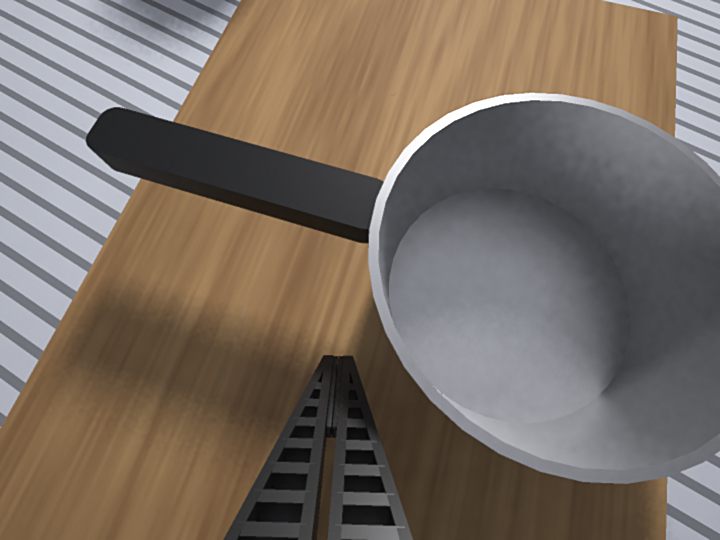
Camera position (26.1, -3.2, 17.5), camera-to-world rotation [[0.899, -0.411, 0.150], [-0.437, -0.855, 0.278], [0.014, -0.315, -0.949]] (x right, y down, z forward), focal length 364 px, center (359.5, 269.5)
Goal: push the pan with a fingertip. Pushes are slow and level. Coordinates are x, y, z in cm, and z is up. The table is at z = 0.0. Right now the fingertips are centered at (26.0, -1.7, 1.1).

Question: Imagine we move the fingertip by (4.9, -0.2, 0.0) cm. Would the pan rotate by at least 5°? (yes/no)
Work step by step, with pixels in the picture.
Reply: The push goes from (338, 360) to (437, 315).
In the picture, it goes mostly right.
The center of mass is at (507, 278). Projected to the push's height, it's at (498, 285).
The push's line passes through the center of mass.
Pushing right, through the center of mass, slides it with almost no turn.
Answer: no
